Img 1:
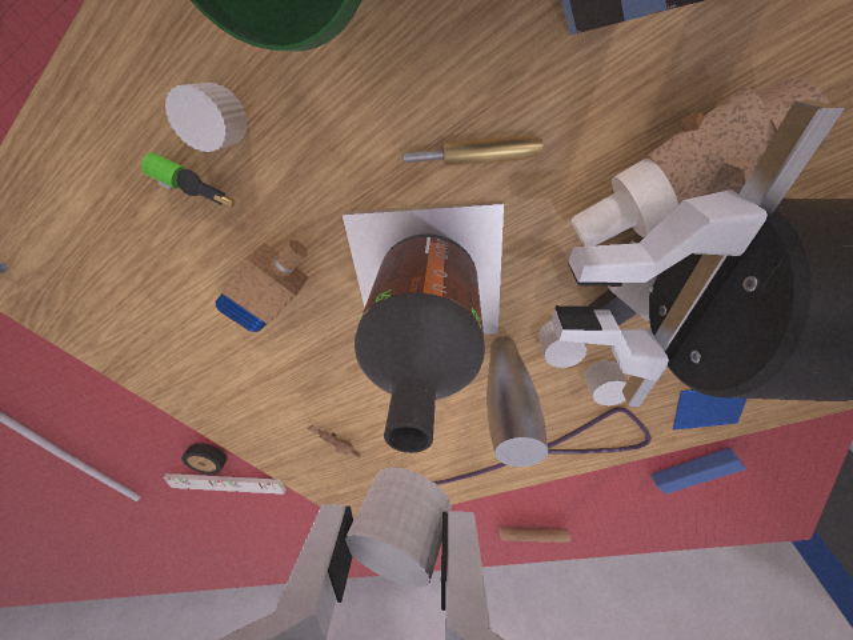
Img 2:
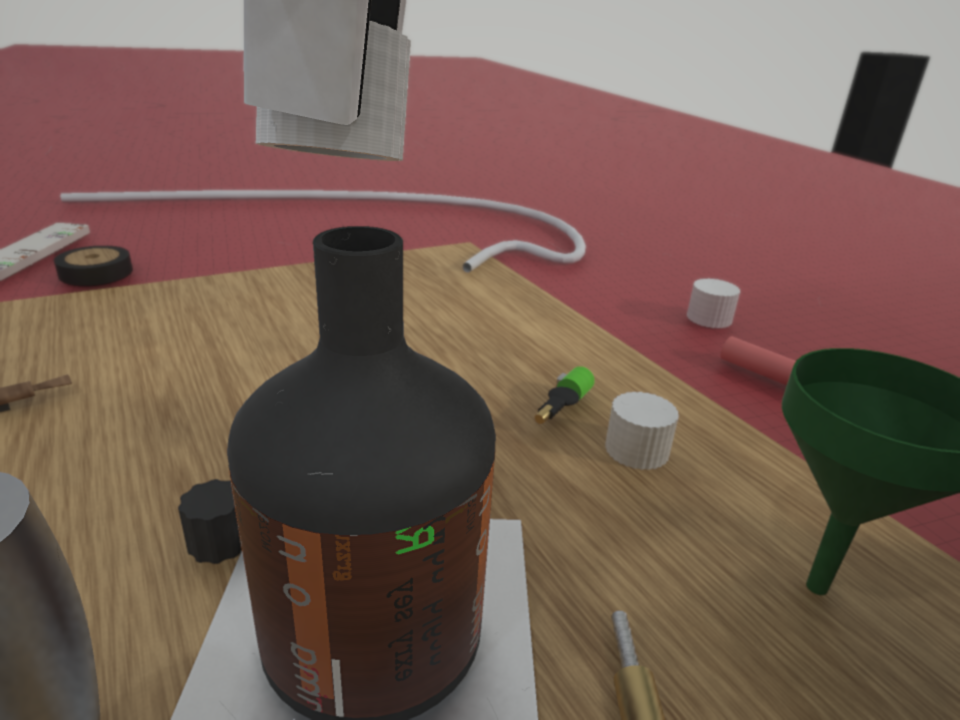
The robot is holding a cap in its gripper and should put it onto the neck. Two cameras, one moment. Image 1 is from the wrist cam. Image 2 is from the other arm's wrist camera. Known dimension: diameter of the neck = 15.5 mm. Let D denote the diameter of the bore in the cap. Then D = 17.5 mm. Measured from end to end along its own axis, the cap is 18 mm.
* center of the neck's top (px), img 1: (408, 439)
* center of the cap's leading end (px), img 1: (412, 493)
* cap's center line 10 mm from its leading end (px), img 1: (398, 529)
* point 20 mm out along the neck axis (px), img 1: (399, 506)
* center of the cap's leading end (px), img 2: (331, 152)
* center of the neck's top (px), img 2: (358, 238)
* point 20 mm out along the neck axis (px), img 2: (353, 117)
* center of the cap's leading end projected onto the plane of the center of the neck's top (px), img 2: (335, 242)
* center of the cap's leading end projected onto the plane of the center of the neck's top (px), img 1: (417, 445)

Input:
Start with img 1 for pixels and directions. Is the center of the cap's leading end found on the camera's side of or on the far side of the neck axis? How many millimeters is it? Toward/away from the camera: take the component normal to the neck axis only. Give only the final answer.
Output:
2.9 mm to the far side

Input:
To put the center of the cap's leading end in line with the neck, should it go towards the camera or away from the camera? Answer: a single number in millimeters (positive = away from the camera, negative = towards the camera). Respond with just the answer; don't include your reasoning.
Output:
-2.9

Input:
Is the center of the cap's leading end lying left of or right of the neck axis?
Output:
right

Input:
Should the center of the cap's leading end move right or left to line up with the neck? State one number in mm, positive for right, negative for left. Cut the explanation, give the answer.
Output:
-3.0

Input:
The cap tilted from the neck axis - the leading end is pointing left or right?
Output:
right

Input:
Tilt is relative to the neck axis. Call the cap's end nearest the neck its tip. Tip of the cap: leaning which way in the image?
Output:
Right

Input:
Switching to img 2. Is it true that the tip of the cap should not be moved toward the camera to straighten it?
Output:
Yes

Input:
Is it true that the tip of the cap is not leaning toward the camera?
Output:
No
